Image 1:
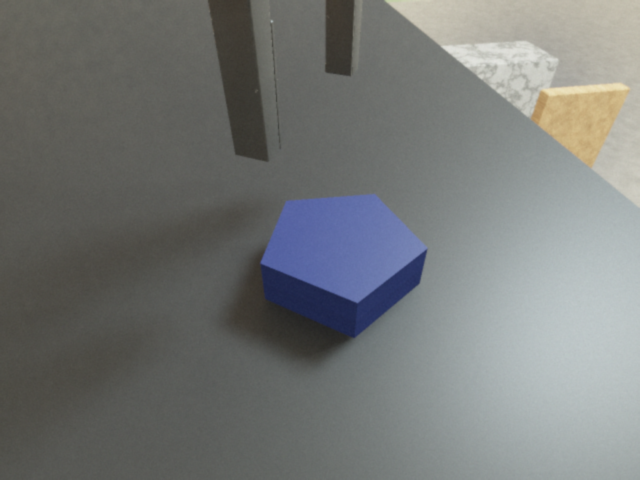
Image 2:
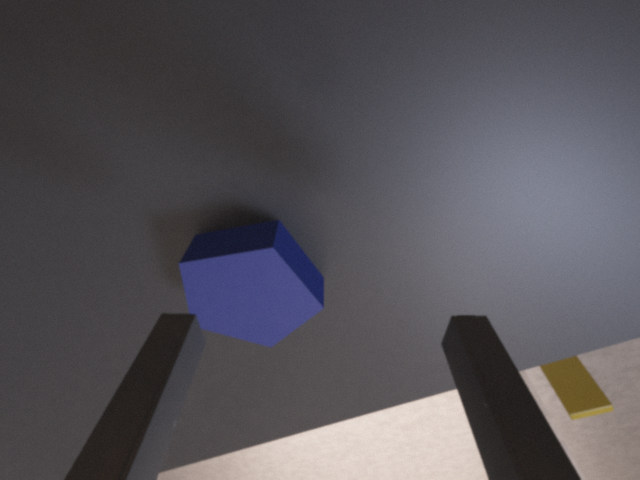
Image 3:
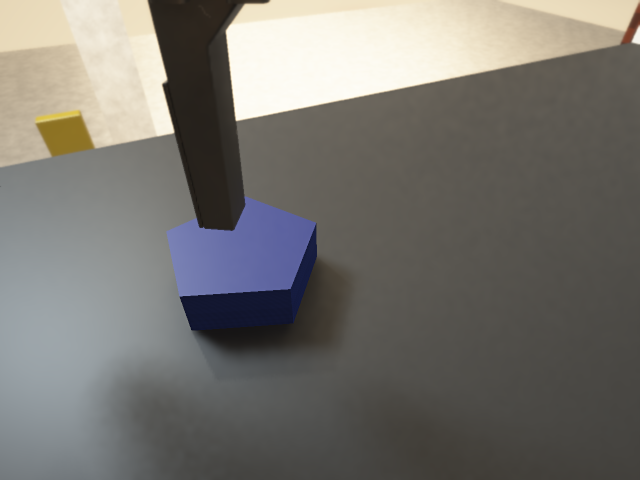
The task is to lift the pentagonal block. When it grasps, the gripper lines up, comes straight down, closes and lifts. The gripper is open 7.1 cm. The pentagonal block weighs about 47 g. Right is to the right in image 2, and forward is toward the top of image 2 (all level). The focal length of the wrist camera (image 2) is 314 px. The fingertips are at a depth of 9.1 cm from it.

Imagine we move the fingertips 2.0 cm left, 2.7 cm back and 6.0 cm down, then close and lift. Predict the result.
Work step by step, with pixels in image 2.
Open fingertips: (210, 264) and (353, 265)
Their height above the table: -0.4 cm
Way in: a finger hits the pentagonal block at (197, 309).
Answer: A finger hits the pentagonal block on the way in.

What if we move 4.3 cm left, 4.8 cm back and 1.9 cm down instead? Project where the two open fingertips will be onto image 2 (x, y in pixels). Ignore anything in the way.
(139, 363) and (304, 364)

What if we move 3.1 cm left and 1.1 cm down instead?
(117, 298) and (338, 300)
